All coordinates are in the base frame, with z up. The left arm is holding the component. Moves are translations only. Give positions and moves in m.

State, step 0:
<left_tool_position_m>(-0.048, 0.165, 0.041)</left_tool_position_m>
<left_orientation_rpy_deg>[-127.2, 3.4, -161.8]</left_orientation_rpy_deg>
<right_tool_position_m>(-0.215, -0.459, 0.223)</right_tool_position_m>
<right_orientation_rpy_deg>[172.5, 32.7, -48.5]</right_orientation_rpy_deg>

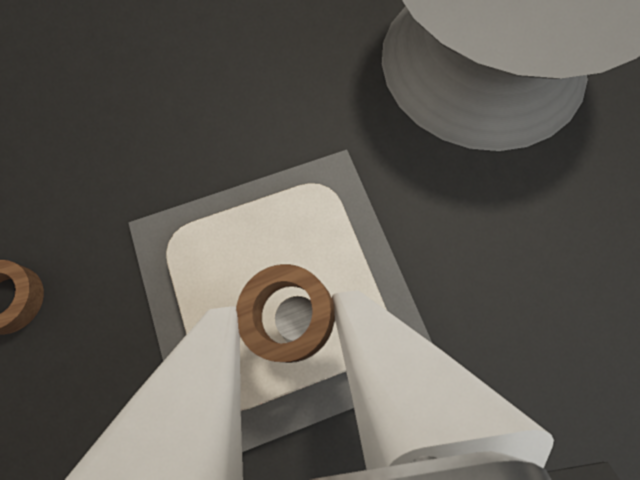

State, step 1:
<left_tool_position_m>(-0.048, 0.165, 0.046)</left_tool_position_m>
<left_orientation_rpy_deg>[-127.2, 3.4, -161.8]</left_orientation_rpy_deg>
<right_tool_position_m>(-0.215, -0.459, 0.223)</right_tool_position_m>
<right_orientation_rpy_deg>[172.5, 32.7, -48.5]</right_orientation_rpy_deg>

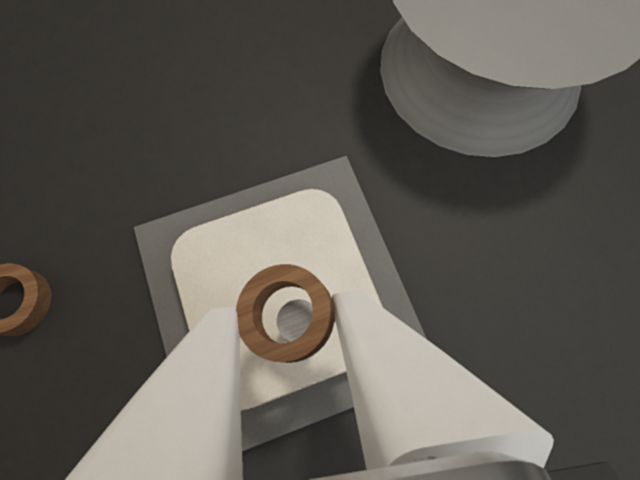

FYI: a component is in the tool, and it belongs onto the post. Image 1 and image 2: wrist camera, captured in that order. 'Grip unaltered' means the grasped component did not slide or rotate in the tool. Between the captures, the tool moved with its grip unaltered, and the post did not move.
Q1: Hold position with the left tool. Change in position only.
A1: (0.000, 0.000, 0.000)
